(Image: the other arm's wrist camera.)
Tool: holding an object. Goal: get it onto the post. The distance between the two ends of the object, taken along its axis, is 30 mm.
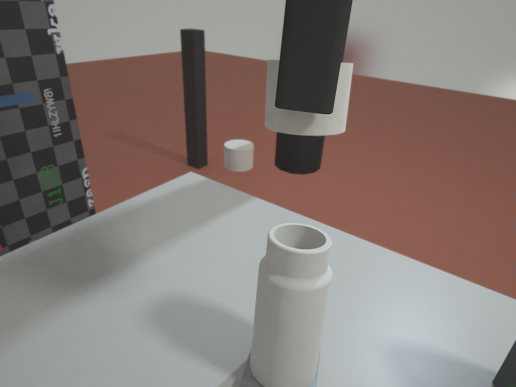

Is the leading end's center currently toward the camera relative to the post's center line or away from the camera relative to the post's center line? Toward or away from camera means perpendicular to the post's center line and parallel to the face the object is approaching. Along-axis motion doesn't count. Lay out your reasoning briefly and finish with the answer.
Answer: Leading end at [304, 127], post at [299, 236]
Gap along the axis ≈ 55.8 mm
Pushed straight on, it lands at [291, 232]
Its miss has a component of 2.2 px away from the camera
Scale that way ≈ 0.85 px/mm
Offset = 2.2 / 0.85 = 2.6 mm
Answer: Away

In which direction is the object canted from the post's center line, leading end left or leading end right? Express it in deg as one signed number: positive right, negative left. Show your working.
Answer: Leading end at [304, 127]
10 mm back along its center line: [306, 106]
If it were straight, that would be at [307, 106]
The difference has a component of 0.8 px left
At about 2.16 px/mm, that's 0.8 / 2.16 = 0.4 mm
Its back end leans asin(0.4 / 10) = 2° that way, so its leading end points right
Answer: 2

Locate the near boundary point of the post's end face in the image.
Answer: [298, 251]

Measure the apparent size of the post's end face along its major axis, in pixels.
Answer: 62 px

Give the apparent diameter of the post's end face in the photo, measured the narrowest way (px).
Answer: 28 px

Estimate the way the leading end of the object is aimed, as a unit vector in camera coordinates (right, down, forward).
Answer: [-0.04, 0.94, 0.35]

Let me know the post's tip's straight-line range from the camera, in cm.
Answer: 19.1 cm
